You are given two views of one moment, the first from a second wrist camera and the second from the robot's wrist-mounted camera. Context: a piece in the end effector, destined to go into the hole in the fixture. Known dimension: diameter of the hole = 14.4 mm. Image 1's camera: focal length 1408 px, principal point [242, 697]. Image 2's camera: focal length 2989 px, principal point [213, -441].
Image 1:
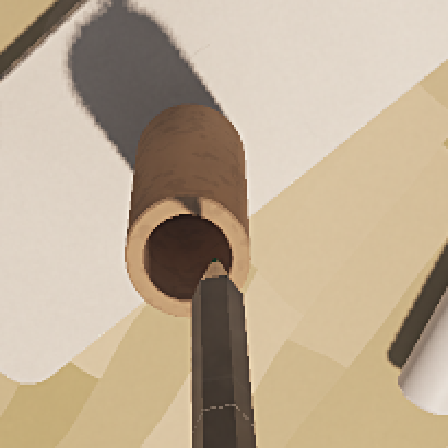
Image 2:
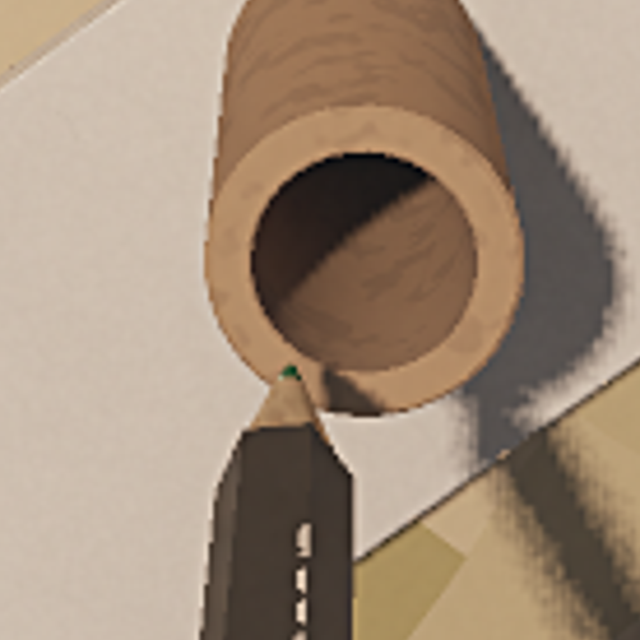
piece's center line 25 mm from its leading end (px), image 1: [218, 323]
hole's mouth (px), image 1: [187, 258]
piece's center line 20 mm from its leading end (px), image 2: [282, 517]
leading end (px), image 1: [215, 260]
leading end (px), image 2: [290, 369]

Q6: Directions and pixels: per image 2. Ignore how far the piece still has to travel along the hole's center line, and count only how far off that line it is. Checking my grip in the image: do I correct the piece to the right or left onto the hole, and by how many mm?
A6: Right, 4.7 mm

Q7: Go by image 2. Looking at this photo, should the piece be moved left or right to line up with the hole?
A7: It should be moved right.
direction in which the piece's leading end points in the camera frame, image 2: [0.05, -0.13, 0.99]

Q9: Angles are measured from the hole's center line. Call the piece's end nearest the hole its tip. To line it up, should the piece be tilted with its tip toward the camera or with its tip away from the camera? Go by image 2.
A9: Tilt it 2° with its tip away from the camera.
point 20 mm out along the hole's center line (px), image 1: [186, 311]
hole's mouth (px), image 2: [364, 263]

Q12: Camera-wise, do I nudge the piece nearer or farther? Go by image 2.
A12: nearer

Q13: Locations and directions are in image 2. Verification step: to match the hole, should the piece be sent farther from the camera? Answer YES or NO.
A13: NO
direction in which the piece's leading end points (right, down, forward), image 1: [-0.03, -0.61, 0.80]
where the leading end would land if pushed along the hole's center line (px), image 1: [215, 236]
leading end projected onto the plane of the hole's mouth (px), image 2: [291, 316]

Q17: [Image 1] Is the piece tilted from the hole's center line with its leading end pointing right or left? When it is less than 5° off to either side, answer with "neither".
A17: neither

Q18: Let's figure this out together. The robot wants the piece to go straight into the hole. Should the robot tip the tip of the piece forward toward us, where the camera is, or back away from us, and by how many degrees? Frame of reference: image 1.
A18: Forward toward us, 2 degrees.

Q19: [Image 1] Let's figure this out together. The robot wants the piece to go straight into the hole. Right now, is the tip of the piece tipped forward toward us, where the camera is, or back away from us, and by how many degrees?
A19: Back away from us, 2 degrees.
